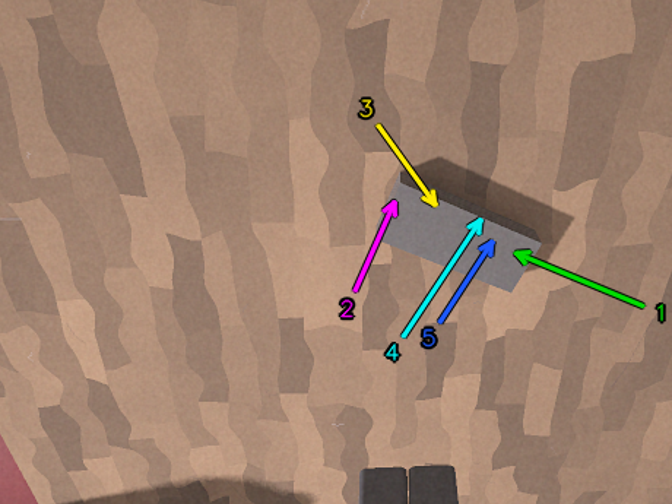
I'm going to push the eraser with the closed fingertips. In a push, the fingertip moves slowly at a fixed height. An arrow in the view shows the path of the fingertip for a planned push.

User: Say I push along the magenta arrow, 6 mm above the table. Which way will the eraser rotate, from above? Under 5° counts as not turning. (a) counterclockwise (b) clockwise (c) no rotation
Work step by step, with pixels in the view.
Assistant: The push goes from (355, 290) to (394, 202).
In the view, it goes mostly up.
The center of mass is at (457, 234).
The push's line passes left of the center of mass.
Pushing up, left of the center of mass, turns it clockwise.
Answer: b
